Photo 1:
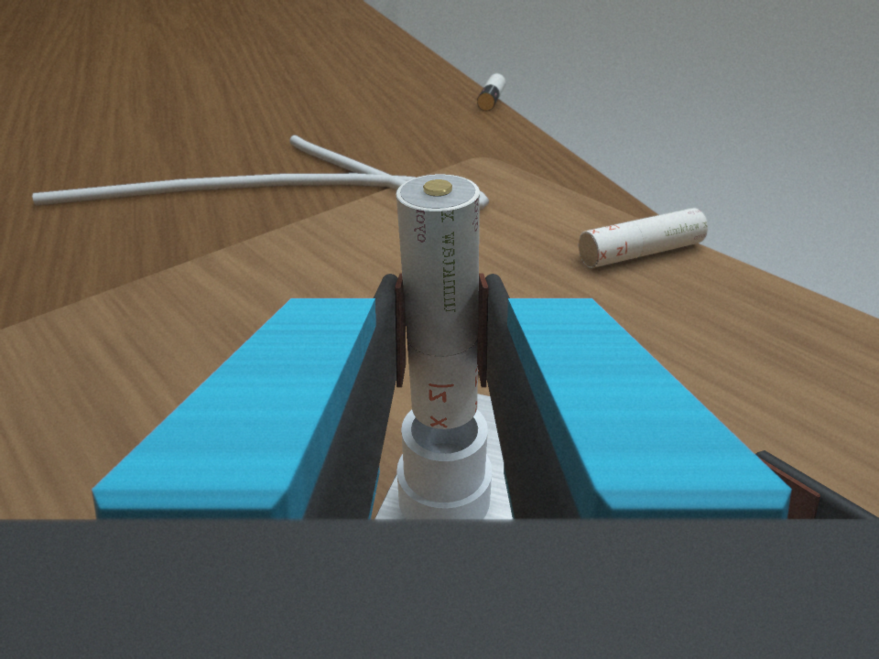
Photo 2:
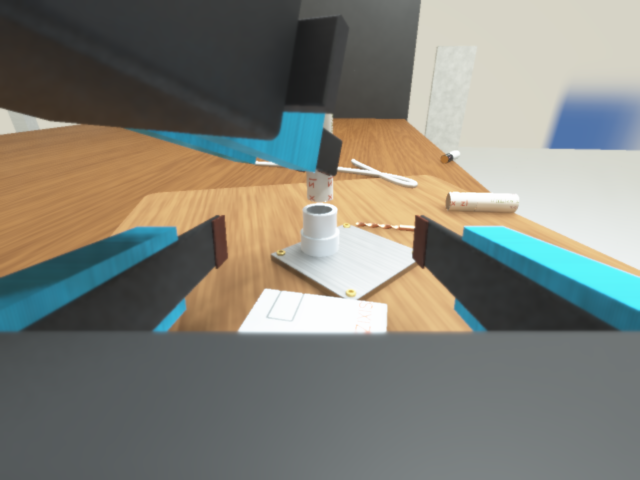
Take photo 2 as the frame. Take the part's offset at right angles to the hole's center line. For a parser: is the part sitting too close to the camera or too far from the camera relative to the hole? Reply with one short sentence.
It is too far from the camera.
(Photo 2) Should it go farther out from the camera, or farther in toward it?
Farther in toward the camera, 1 mm.
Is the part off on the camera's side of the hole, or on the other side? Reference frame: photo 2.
the other side
